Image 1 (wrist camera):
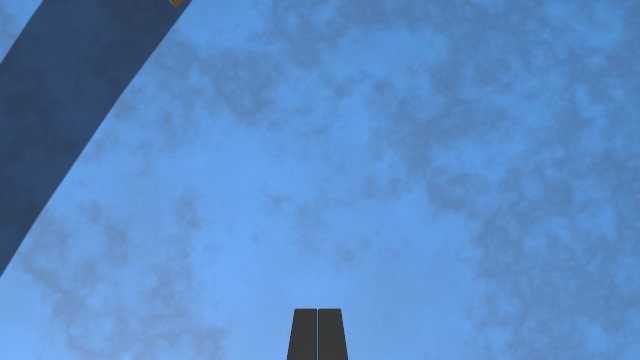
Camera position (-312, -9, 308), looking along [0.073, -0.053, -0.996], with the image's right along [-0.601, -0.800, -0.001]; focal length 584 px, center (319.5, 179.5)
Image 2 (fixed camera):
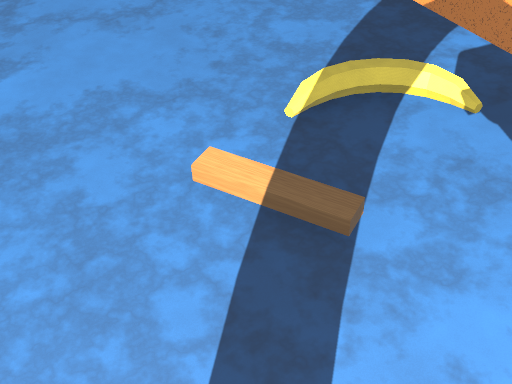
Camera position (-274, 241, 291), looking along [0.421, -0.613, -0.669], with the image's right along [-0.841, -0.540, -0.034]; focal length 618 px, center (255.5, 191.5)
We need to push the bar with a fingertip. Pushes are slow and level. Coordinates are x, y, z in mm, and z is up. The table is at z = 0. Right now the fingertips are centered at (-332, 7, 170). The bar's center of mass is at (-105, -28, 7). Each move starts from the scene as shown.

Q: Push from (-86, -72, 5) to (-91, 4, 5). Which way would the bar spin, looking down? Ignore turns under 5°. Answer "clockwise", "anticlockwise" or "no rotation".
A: anticlockwise

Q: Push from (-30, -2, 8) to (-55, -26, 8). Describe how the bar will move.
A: It slides, and turns clockwise by about 10° (seen from above).

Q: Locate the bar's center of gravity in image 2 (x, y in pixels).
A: (274, 188)

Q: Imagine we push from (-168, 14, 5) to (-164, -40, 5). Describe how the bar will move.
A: It slides, and turns counterclockwise by about 20° (seen from above).

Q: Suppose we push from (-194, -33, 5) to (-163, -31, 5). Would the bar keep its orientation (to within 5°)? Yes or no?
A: Yes
